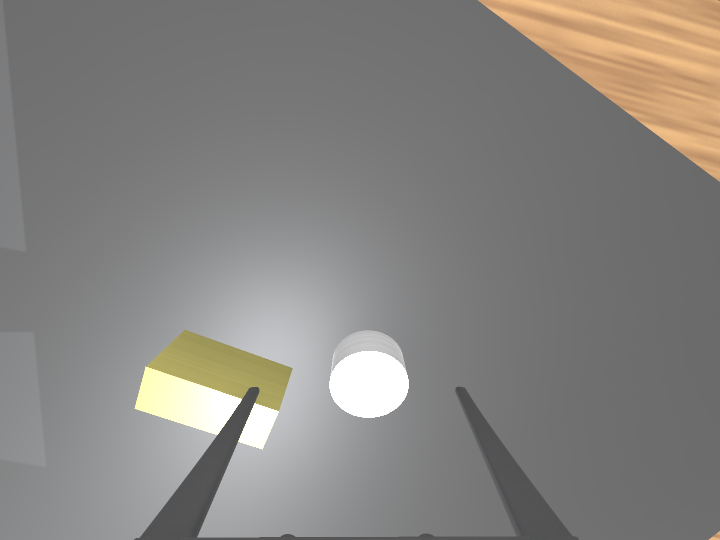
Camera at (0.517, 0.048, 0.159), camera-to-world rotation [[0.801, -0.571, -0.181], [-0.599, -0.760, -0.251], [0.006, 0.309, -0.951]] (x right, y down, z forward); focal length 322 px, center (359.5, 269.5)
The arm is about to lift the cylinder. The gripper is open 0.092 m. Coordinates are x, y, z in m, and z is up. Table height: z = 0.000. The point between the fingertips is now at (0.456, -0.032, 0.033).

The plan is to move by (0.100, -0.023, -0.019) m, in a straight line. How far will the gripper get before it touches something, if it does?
All the way

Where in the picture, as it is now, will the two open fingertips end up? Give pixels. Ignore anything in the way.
(456, 292) and (644, 292)

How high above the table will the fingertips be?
0.014 m
